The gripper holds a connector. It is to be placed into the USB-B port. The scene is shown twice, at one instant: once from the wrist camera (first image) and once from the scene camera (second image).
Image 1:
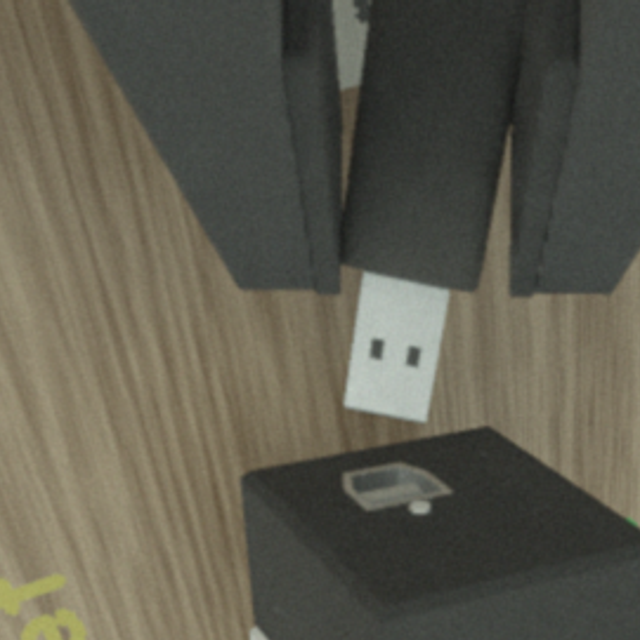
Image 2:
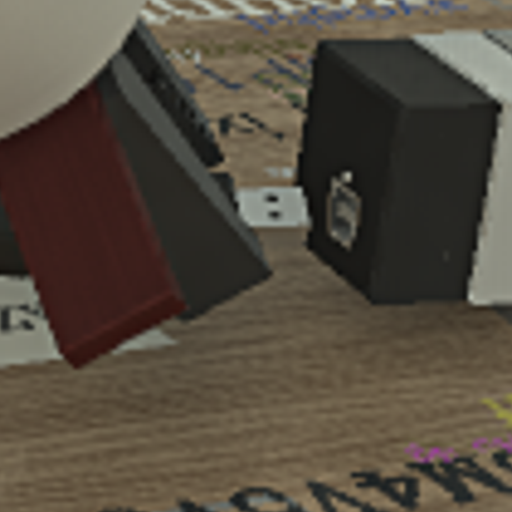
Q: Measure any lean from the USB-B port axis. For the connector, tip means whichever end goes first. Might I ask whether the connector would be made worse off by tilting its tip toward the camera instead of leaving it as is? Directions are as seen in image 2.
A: Yes
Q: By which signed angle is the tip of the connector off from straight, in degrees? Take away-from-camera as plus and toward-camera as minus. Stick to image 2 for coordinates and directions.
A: -15.2°
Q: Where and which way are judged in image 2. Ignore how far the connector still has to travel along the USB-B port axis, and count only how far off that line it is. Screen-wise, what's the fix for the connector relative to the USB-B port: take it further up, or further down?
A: Take it further up on the screen.
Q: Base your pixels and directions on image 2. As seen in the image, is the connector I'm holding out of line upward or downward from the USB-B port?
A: downward
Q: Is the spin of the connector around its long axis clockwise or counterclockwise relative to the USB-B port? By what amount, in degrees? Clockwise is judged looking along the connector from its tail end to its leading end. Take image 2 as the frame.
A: Clockwise, 27.5°
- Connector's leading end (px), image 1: [385, 410]
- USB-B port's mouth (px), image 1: [391, 484]
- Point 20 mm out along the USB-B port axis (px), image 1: [390, 272]
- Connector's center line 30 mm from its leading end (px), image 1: [445, 41]
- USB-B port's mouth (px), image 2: [343, 214]
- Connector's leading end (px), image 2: [303, 220]
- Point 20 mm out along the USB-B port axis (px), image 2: [235, 219]
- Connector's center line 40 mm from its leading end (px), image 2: [64, 227]
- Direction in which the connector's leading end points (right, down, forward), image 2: [0.99, -0.03, 0.16]
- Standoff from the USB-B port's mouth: 7.5 mm
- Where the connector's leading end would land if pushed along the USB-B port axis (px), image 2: [343, 218]
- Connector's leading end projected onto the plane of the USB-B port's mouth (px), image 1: [385, 483]
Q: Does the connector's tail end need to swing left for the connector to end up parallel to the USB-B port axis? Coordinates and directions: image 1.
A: Yes
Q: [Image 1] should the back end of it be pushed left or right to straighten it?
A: left
